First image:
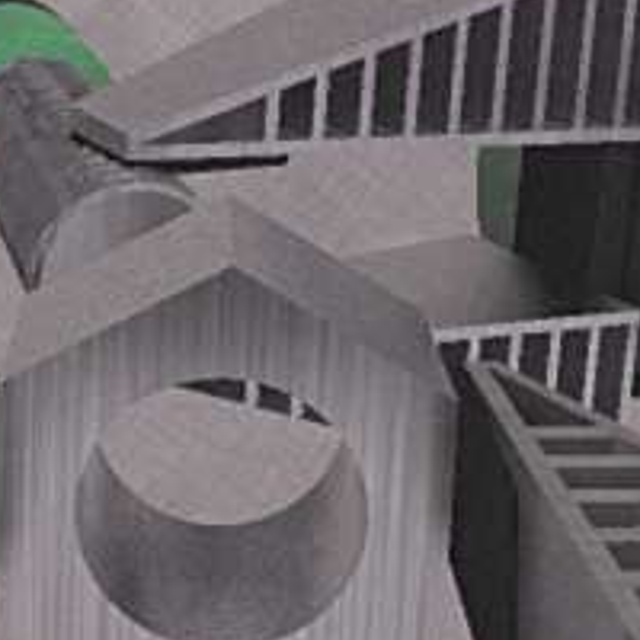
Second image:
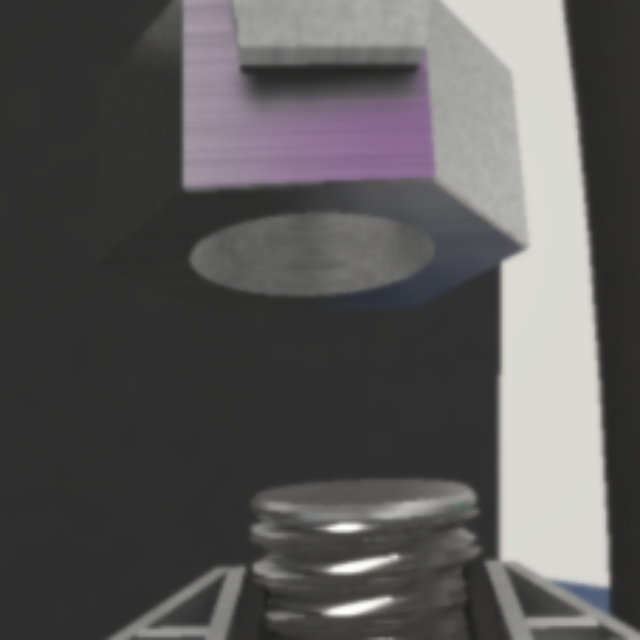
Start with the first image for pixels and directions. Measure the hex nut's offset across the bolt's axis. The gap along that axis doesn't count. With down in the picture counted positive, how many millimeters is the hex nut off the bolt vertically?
4.4 mm
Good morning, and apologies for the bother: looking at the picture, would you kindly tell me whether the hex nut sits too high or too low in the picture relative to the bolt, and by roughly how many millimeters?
Too low, by 4.4 mm
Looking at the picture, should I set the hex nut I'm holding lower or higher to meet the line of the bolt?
higher
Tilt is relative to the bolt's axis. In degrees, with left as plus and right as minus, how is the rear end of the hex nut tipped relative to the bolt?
+16°
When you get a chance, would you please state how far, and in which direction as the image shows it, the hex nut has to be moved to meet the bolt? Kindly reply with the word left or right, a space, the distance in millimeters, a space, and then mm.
left 3.0 mm
